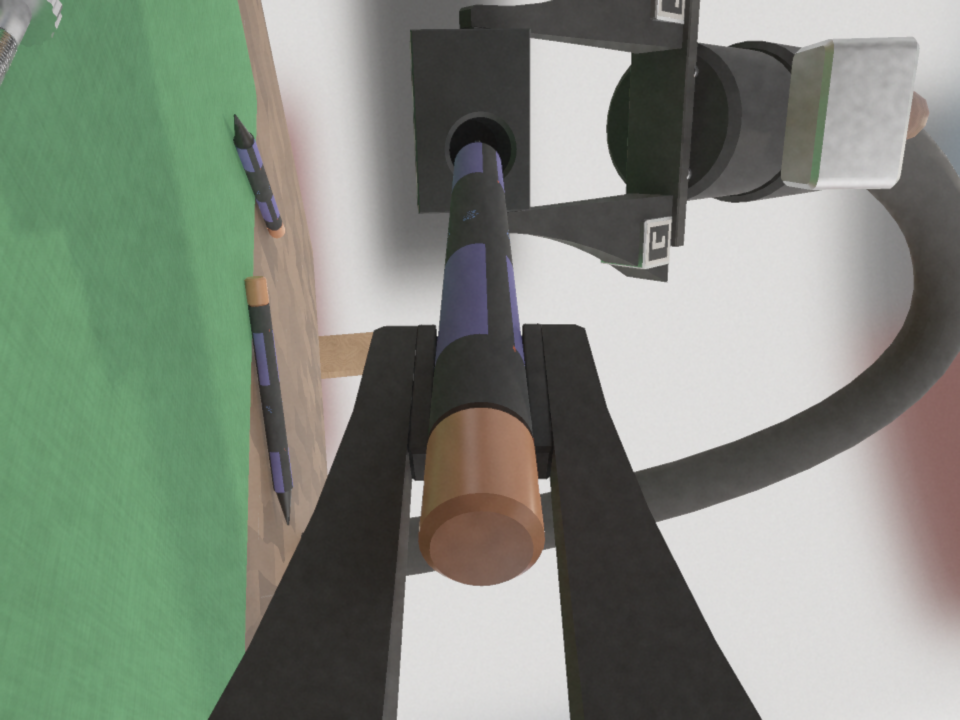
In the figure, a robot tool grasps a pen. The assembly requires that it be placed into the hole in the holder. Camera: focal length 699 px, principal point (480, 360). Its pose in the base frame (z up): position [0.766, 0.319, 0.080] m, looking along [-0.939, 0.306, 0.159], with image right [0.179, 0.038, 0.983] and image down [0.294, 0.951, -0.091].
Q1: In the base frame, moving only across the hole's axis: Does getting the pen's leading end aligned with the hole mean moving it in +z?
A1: yes

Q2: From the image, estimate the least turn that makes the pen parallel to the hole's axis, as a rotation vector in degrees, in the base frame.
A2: [-1, -6, -13]

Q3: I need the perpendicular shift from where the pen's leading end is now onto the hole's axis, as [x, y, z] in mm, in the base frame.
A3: [0.1, 2.0, 1.0]

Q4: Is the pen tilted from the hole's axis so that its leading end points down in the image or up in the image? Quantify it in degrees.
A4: 13.3° up

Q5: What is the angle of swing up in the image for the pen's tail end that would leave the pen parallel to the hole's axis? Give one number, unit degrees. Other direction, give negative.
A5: +13.3
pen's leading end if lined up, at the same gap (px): (481, 150)
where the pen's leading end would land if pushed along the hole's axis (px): (476, 141)
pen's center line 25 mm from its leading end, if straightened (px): (488, 142)
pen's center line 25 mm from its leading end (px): (477, 169)

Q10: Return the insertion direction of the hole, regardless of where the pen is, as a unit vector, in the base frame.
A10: [-1.00, 0.00, 0.08]
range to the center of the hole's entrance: 18.6 cm

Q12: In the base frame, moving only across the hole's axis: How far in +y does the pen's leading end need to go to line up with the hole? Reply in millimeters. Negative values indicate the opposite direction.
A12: +2.0

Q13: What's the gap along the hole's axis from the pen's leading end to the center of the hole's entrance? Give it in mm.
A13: Hard to tell when looking along the axis: roughly 0 to 19 mm. A side view would settle it.
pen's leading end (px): (477, 141)

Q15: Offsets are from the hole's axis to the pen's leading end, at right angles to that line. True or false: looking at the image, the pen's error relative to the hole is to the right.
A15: False

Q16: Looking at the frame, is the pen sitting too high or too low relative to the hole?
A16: Too high

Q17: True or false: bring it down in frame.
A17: True
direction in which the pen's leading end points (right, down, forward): [-0.01, -0.51, 0.86]
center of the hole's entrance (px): (480, 149)

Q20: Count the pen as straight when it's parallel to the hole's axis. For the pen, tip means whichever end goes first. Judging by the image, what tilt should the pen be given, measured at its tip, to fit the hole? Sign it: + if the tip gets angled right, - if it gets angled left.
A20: -5.3°

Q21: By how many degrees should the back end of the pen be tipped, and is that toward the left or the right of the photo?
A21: 5.3°, toward the right.
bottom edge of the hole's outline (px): (480, 182)
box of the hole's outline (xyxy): [449, 117, 511, 182]
